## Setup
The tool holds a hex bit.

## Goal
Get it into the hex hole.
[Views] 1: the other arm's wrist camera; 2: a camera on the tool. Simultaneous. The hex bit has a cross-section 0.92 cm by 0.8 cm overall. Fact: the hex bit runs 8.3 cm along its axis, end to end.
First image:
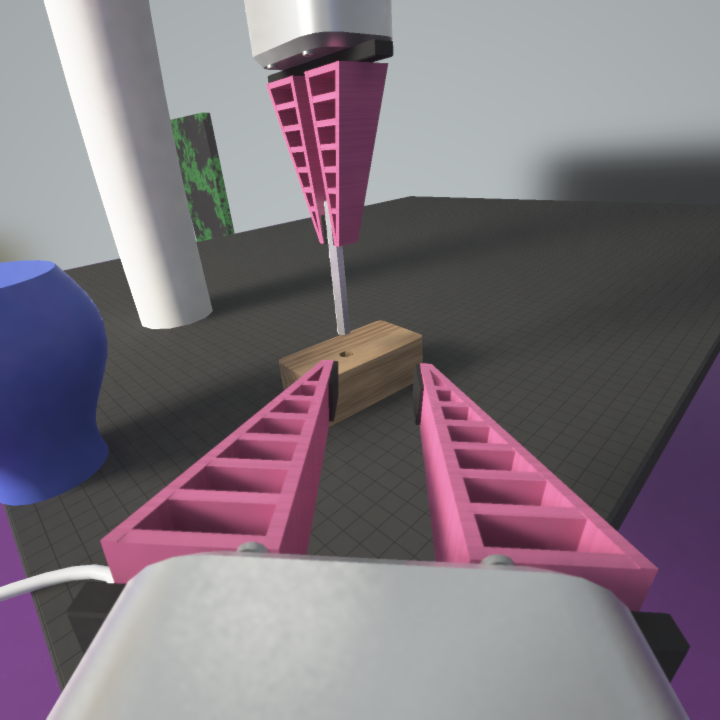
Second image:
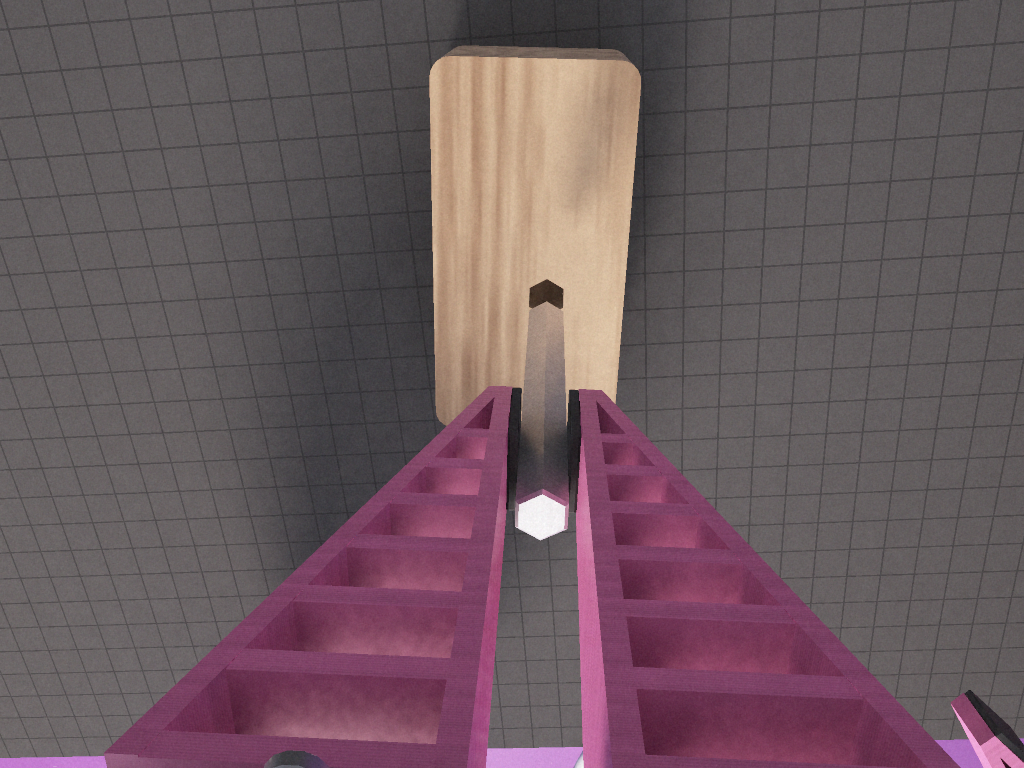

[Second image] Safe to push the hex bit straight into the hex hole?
Yes. It's lined up and straight, so guide it straight in.
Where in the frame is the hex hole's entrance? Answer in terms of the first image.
(346, 354)
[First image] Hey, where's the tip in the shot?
(344, 333)
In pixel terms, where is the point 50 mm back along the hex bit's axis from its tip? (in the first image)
(336, 258)
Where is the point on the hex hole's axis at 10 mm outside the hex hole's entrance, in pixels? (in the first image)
(344, 340)
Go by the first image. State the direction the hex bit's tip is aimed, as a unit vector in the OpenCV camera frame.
[0.08, 0.89, 0.45]
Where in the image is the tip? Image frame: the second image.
(545, 319)
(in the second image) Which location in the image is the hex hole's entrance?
(546, 298)
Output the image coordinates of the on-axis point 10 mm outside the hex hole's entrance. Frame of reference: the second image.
(546, 311)
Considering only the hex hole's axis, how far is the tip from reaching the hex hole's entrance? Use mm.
15.4 mm
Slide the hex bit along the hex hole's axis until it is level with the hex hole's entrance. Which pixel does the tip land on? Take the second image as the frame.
(546, 297)
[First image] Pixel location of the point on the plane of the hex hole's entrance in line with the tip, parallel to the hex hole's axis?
(346, 354)
